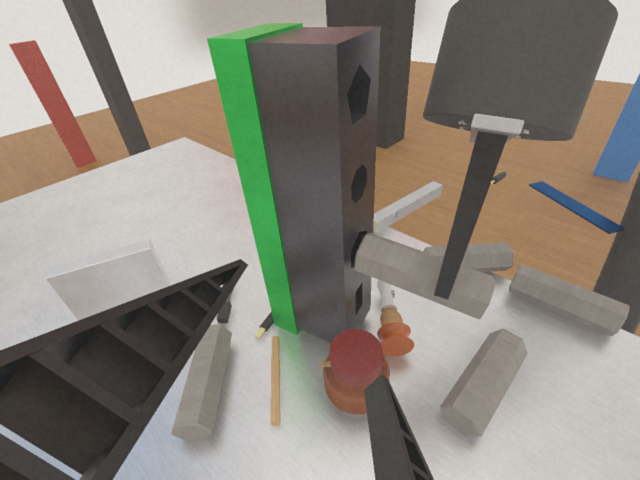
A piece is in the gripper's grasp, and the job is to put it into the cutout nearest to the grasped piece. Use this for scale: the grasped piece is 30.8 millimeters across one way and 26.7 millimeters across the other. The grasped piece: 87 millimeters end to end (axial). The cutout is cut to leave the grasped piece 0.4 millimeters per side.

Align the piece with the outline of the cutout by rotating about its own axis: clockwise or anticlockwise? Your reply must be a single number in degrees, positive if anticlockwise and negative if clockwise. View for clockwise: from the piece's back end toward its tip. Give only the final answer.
2
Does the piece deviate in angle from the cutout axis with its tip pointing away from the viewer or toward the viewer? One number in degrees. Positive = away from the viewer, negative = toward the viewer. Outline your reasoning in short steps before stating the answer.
If it were straight, the piece would be seen about 72° from end-on
It's seen about 79° from end-on
Its back end leans 79 - 72 = 7° away from the viewer, so its tip points toward the viewer
=> -7
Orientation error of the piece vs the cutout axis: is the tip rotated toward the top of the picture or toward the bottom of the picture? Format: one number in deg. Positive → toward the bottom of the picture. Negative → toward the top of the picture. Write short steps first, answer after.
Tip at (361, 250)
50 mm back along its center line: (430, 276)
If it were straight, that would be at (431, 271)
The difference has a component of 5.0 px toward the bottom of the picture
At about 1.5 px/mm, that's 5.0 / 1.5 = 3.3 mm
Its back end leans asin(3.3 / 50) = 4° that way, so its tip points toward the top of the picture
=> -4
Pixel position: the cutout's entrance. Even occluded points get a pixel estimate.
(359, 248)
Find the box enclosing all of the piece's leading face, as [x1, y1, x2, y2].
[354, 234, 368, 267]
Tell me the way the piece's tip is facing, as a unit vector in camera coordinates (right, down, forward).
[-0.89, -0.34, 0.31]
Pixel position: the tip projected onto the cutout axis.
(364, 250)
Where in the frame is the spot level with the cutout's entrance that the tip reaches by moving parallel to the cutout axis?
(356, 249)
